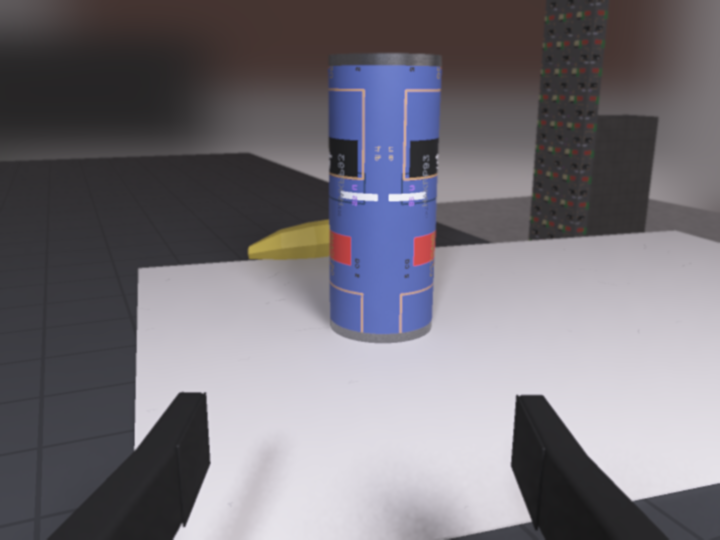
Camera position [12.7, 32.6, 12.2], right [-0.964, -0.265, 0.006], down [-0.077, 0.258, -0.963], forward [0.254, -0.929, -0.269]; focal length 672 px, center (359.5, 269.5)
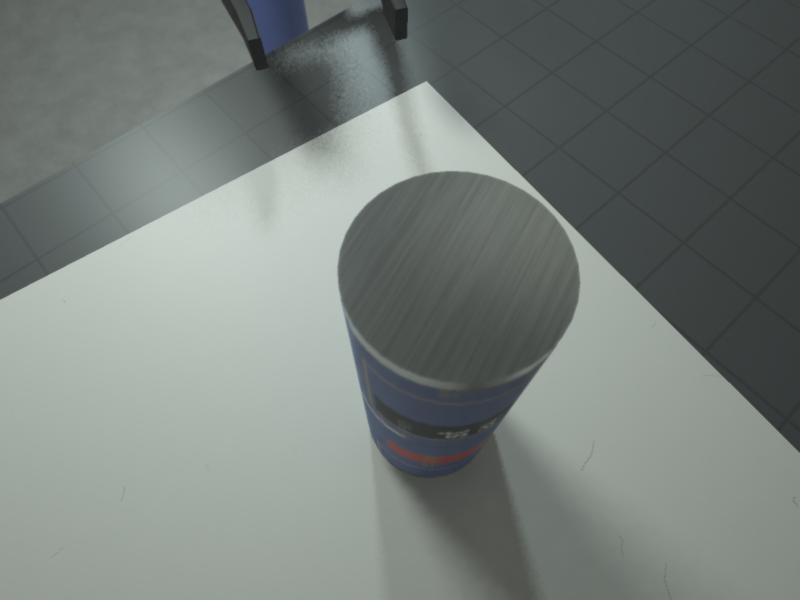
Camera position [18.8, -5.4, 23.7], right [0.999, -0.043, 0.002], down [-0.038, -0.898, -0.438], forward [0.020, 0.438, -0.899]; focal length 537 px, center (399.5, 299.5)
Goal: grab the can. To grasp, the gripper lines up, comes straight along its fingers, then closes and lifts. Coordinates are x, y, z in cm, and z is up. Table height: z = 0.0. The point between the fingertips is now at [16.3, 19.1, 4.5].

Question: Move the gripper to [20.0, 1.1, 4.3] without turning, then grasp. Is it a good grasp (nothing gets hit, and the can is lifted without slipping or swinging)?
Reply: Yes
